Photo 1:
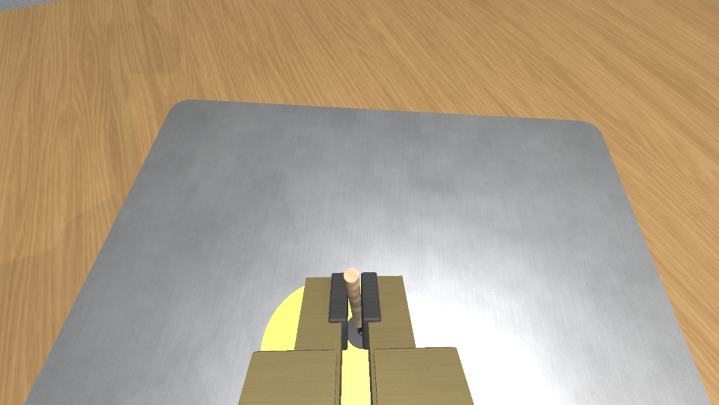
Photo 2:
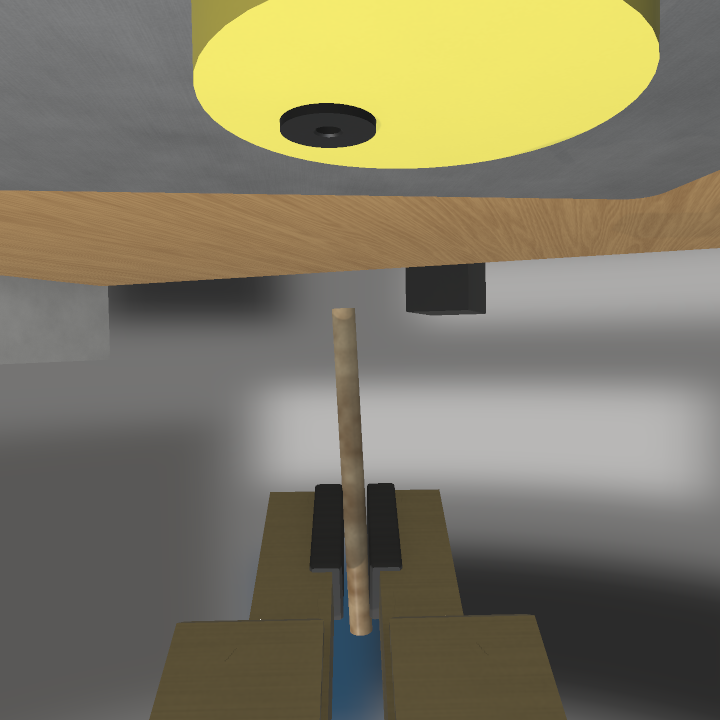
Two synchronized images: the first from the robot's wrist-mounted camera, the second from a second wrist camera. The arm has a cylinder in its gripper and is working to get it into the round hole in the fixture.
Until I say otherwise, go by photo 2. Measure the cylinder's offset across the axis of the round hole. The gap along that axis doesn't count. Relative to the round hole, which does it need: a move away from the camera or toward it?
away
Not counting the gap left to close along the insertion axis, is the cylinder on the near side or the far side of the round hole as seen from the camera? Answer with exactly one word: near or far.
near
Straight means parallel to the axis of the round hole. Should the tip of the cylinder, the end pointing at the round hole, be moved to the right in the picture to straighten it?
Yes
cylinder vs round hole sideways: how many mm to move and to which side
3 mm, left
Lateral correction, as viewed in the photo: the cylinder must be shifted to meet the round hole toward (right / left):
Left
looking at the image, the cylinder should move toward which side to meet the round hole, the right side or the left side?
the left side
